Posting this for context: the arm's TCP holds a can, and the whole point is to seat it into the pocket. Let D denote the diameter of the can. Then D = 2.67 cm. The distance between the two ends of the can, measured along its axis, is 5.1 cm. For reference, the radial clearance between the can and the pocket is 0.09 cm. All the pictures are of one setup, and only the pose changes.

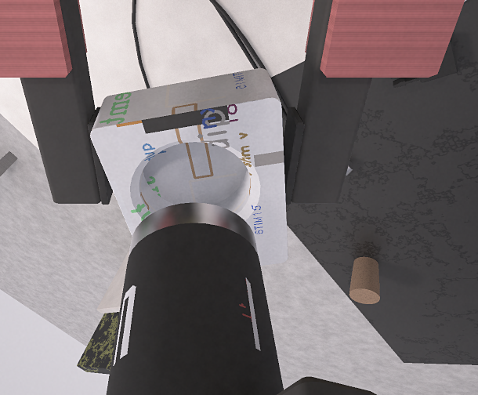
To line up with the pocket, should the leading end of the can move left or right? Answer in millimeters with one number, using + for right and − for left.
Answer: 0.7
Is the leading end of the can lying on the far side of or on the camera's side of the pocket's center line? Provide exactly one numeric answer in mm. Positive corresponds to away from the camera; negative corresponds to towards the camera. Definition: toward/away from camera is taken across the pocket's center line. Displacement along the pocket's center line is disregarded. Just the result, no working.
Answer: 0.4
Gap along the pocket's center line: 15.7 mm

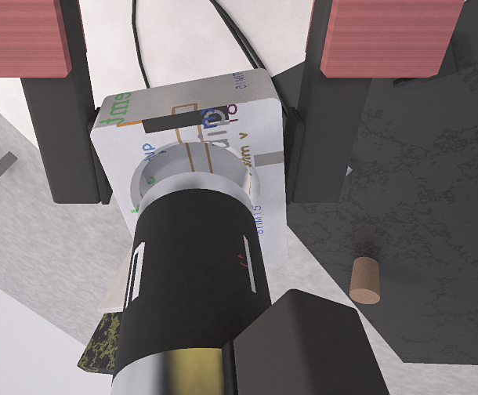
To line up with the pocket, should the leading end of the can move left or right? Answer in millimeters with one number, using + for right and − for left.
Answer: 0.0
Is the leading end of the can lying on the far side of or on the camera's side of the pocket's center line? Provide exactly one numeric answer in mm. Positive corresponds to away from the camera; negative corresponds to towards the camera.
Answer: 0.0
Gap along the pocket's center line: 6.3 mm

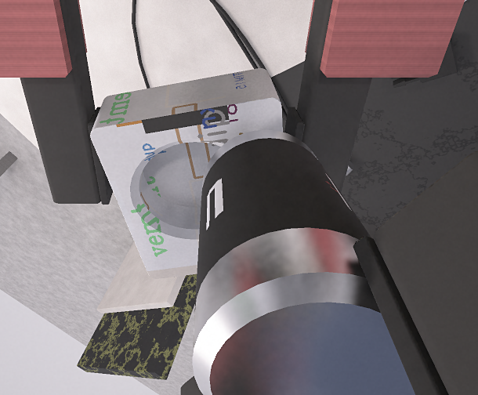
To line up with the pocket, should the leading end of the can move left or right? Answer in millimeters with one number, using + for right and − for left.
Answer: -15.8
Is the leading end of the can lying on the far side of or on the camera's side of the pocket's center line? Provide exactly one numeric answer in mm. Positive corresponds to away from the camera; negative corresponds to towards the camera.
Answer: -4.7
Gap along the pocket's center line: 4.3 mm

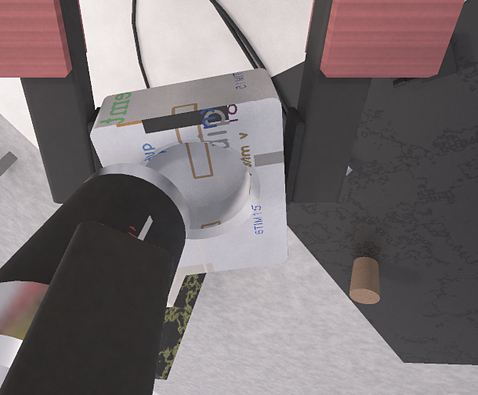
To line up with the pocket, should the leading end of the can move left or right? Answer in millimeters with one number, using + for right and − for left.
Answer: 14.1
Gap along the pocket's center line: 6.2 mm

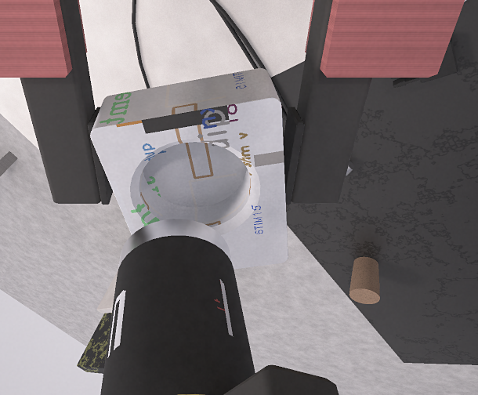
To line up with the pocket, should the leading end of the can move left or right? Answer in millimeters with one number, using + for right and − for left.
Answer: 4.8
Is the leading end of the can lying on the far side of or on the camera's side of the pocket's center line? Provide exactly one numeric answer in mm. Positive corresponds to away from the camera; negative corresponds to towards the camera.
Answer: 10.9
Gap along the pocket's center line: 10.7 mm

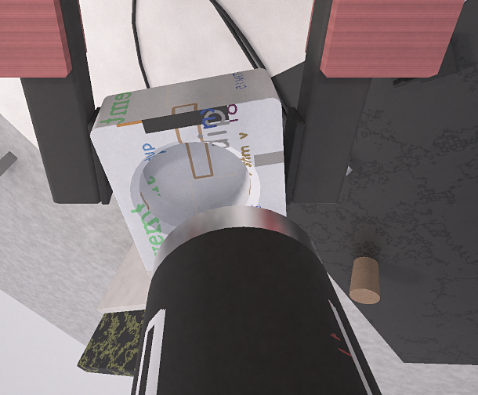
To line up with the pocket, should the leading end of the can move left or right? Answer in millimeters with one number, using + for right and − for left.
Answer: -6.9
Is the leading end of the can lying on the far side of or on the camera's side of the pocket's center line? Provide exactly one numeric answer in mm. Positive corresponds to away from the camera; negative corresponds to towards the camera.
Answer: -10.5
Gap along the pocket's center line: 32.2 mm

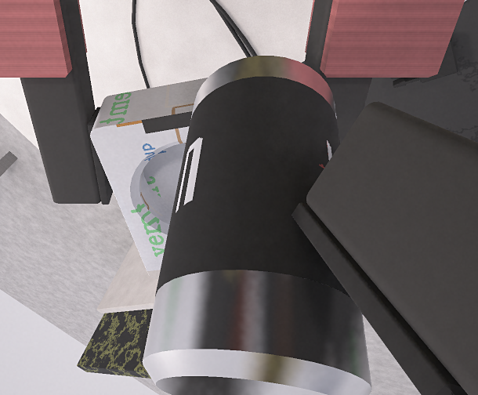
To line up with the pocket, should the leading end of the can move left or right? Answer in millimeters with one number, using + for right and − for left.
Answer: -17.0
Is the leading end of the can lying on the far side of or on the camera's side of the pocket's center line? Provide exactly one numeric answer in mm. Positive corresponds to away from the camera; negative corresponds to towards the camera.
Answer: -23.5
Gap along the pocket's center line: 4.7 mm

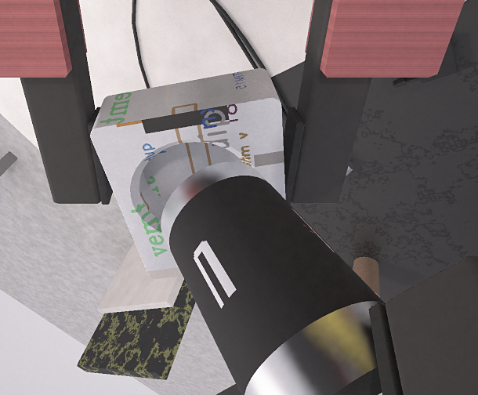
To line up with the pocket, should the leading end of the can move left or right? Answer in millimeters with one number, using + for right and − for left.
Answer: -3.9
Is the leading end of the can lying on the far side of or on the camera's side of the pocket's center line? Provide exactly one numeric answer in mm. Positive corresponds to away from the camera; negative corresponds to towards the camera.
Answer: -1.1
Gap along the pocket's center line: 5.8 mm
